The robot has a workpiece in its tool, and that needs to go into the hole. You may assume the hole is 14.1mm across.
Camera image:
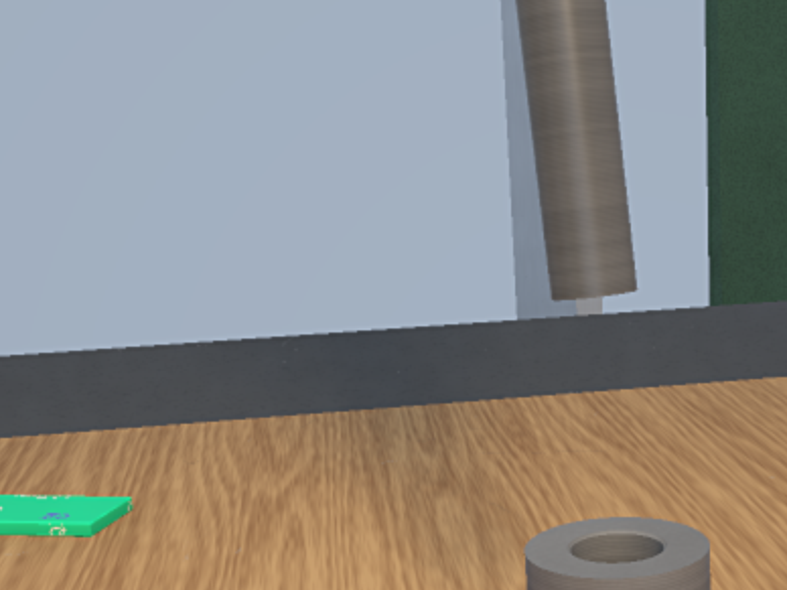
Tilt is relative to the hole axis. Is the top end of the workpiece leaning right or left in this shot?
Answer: Left.
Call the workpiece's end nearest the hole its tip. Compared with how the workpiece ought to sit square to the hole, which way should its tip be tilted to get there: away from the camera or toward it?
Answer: Away from the camera
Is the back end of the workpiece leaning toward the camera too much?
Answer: No
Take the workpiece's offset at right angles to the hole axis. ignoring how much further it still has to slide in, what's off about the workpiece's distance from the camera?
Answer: it's too far
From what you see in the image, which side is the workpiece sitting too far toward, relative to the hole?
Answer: The left
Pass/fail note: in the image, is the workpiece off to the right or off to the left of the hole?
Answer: Off to the left
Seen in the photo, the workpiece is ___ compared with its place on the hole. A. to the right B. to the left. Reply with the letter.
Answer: B
